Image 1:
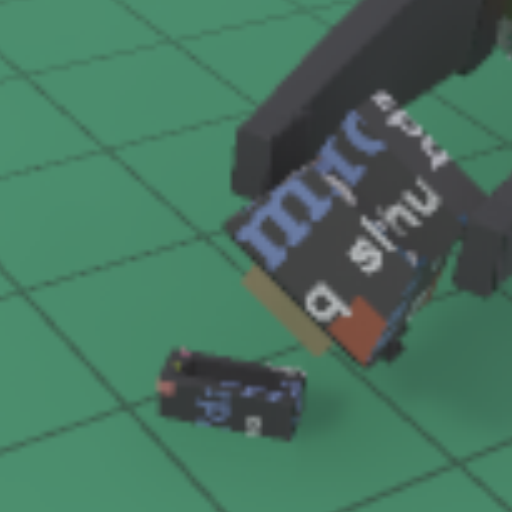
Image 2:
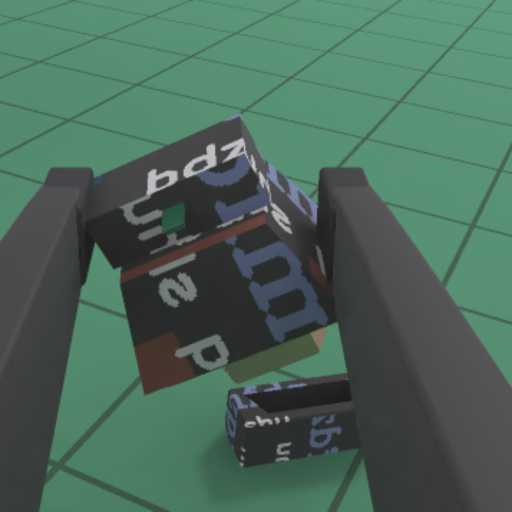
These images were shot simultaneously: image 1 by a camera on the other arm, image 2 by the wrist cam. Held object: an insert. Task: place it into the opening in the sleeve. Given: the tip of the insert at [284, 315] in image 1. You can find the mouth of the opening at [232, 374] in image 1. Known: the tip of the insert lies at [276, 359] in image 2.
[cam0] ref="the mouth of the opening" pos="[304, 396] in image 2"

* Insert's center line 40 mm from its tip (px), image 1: [402, 183]
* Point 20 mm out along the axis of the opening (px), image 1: [236, 292]
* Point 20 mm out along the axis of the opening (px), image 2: [316, 311]
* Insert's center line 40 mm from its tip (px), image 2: [181, 198]
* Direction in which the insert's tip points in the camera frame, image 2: [0.44, 0.79, 0.43]
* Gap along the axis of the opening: 14 mm
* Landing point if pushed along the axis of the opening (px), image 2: [270, 417]
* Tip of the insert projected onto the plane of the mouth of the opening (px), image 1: [280, 369]
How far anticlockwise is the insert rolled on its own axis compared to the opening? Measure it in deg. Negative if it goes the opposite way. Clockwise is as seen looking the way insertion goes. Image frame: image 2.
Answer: -17
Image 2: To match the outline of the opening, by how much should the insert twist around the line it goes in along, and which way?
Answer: Anticlockwise, 17°.
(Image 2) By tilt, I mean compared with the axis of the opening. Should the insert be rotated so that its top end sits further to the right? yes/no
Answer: yes
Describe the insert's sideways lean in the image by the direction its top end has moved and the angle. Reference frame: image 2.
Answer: Left, 28°
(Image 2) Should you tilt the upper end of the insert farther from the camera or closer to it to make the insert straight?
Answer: farther
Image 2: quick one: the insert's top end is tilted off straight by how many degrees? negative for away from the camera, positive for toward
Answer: +12°
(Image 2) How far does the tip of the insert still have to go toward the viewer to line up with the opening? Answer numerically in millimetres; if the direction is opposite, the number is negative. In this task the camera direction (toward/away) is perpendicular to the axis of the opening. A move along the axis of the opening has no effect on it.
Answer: -8
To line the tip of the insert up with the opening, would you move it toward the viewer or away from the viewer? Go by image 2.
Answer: Away
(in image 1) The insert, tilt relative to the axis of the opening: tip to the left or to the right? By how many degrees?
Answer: Left, 29°
